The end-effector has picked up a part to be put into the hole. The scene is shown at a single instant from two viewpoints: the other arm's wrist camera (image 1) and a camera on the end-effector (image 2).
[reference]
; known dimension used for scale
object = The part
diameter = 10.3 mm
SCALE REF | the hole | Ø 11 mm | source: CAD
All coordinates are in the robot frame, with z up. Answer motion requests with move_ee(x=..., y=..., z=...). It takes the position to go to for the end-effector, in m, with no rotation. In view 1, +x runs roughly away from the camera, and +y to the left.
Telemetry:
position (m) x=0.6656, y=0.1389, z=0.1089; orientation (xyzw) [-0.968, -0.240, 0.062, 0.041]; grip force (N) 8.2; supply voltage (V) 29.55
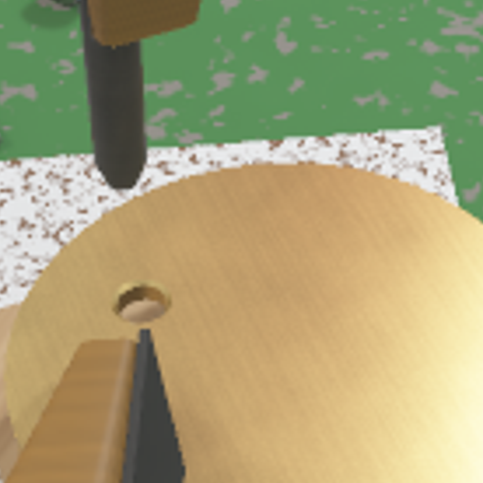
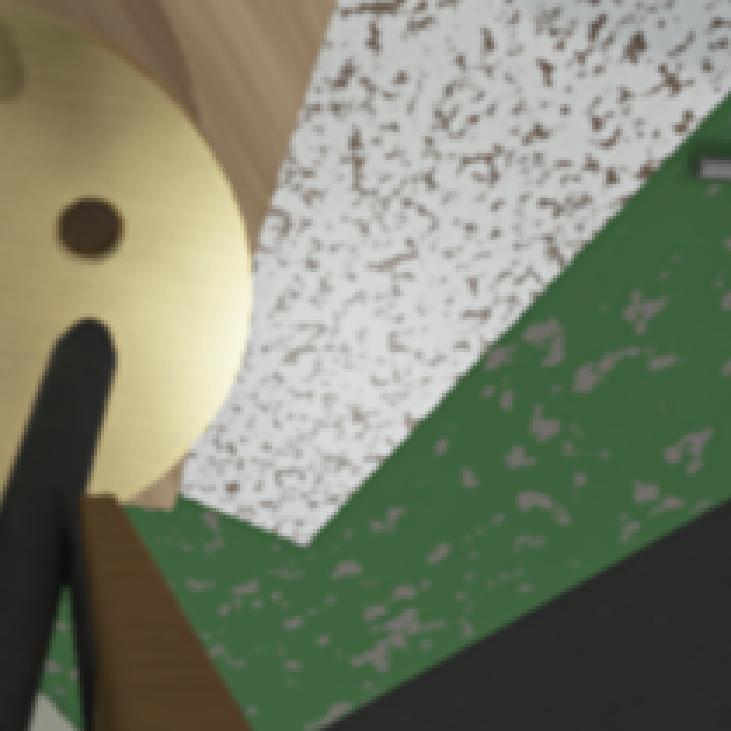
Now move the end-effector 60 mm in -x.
move_ee(x=0.6056, y=0.1389, z=0.1089)
